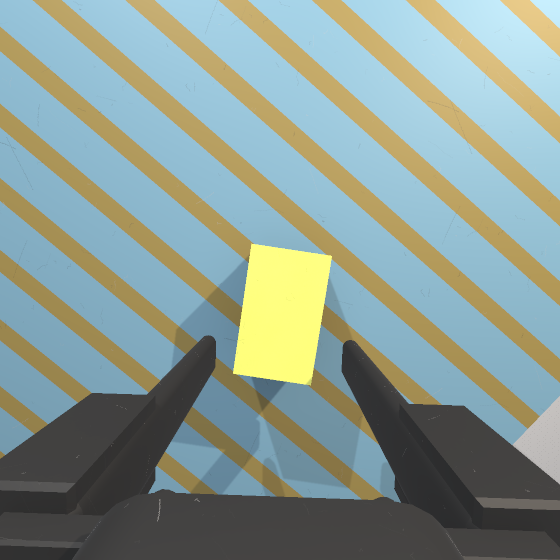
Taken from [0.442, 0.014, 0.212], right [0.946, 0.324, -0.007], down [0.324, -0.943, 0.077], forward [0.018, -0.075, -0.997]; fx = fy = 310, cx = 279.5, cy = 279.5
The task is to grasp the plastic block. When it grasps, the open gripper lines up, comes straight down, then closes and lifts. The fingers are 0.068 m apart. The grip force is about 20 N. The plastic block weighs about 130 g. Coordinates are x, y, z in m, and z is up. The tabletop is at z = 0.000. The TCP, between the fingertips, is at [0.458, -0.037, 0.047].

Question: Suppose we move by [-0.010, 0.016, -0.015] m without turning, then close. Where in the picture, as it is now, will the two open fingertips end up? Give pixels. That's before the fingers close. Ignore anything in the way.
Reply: [214, 314] and [330, 318]

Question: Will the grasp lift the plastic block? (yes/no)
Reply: yes

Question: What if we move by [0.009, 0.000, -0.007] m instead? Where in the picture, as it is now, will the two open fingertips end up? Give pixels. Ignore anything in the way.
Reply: [233, 354] and [354, 358]

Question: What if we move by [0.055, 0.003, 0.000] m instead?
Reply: [313, 379] and [438, 384]
